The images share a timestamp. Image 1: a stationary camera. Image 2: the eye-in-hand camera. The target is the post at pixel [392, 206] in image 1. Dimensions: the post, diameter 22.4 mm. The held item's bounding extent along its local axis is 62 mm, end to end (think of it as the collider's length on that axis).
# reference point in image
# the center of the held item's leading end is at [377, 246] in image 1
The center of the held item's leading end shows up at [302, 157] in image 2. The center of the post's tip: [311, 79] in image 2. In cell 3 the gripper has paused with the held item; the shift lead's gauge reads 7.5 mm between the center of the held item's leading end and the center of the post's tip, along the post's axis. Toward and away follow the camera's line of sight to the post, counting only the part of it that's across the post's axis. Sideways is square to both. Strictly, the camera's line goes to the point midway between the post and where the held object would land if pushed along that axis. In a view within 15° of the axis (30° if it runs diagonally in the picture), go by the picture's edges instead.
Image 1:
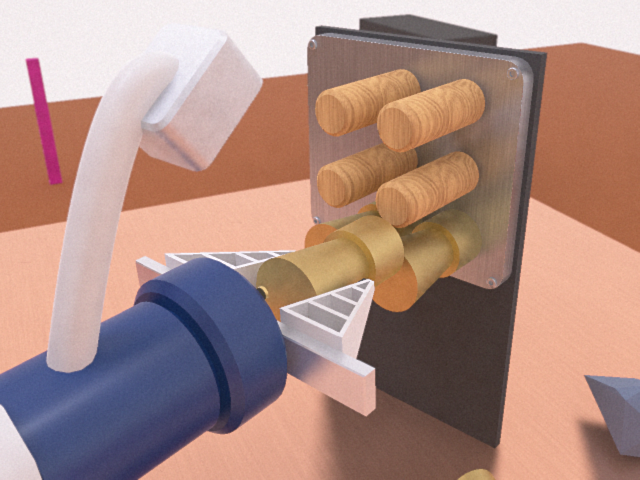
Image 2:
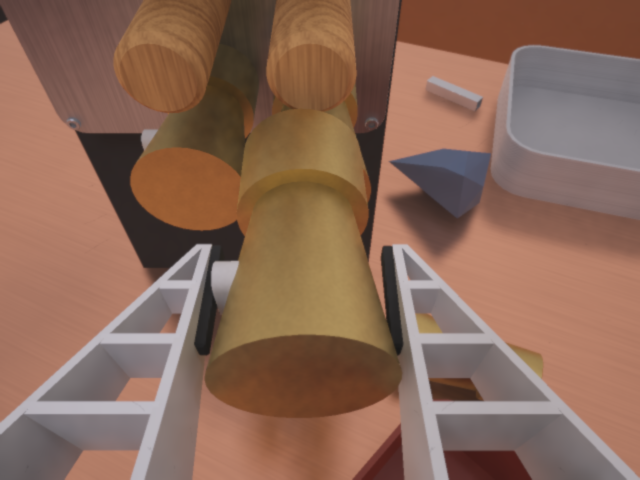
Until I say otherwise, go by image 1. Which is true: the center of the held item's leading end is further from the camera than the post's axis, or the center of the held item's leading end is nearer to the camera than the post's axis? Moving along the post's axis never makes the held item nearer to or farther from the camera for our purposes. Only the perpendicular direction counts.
Further
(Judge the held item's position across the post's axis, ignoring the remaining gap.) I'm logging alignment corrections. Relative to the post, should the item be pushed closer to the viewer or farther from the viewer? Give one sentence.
It should be pushed closer to the viewer.
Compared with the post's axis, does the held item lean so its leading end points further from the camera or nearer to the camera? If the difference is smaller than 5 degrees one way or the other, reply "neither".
neither
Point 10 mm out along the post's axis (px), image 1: [378, 213]
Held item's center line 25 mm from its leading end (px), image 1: [343, 265]
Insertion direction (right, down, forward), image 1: [0.66, -0.33, 0.67]
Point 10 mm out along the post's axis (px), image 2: [310, 103]
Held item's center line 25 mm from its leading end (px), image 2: [303, 227]
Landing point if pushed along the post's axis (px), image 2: [303, 140]
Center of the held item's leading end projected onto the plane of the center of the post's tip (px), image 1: [386, 241]
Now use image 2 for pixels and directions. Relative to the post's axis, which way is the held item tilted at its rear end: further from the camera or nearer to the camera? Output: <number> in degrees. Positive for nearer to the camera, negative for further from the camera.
0.9
